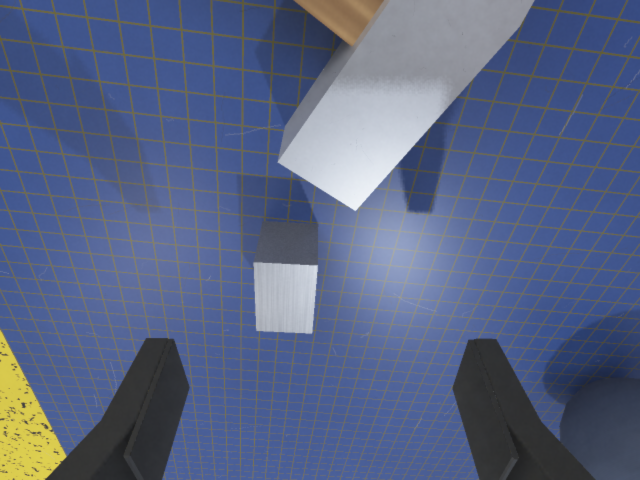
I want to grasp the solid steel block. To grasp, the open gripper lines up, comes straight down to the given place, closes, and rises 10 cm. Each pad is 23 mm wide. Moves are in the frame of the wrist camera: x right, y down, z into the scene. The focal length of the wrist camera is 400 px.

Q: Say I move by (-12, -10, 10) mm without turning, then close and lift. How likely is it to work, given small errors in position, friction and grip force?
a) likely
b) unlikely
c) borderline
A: b

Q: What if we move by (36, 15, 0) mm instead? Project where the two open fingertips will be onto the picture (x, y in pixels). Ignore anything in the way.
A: (303, 413) and (580, 414)
